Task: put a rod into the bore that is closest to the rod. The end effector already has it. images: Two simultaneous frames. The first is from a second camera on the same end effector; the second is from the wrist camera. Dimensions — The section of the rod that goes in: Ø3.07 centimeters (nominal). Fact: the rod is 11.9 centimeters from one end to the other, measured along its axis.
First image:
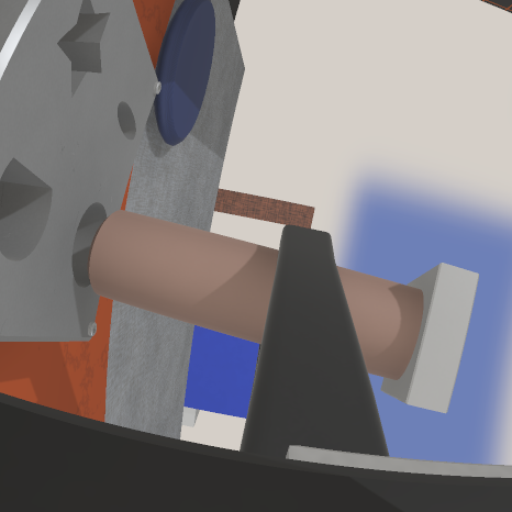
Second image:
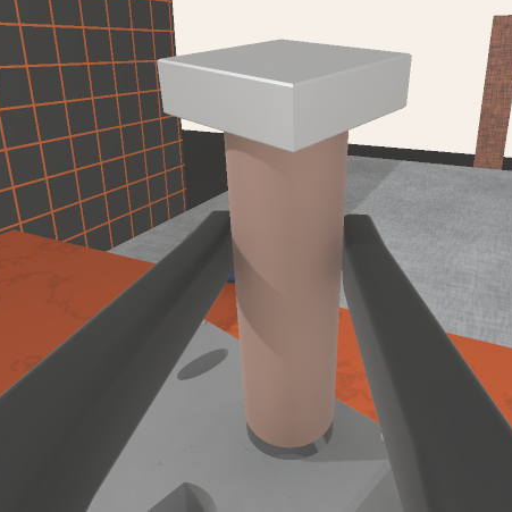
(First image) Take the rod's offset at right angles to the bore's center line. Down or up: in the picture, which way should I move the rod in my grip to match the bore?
up

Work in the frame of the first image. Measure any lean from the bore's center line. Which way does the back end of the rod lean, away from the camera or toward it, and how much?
Toward the camera, 7 degrees.

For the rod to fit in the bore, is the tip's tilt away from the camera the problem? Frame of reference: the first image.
Yes

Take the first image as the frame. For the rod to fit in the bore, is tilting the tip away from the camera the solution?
No

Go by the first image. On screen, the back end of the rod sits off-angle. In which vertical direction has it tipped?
Down

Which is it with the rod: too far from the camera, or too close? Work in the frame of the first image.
Too close to the camera, 2 mm.
